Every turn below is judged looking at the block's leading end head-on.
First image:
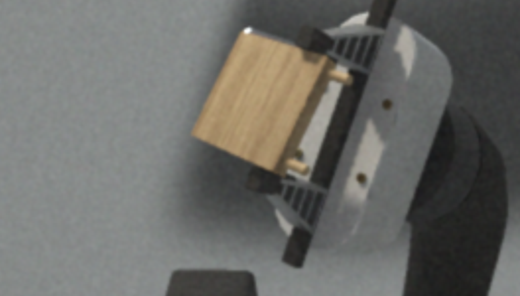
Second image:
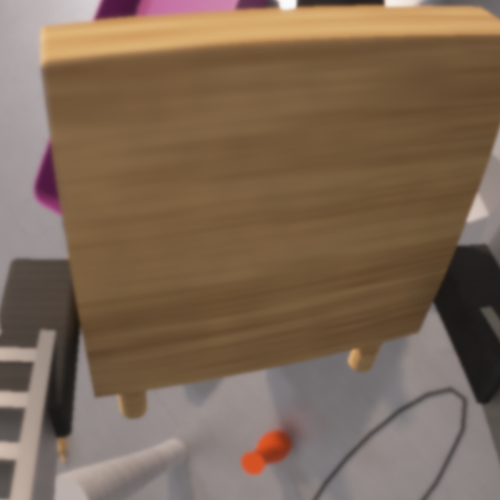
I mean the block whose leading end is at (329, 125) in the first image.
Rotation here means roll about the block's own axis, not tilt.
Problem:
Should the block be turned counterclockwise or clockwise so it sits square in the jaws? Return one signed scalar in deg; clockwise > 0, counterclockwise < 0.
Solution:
-9

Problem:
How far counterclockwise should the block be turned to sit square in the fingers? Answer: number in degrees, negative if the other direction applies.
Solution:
9
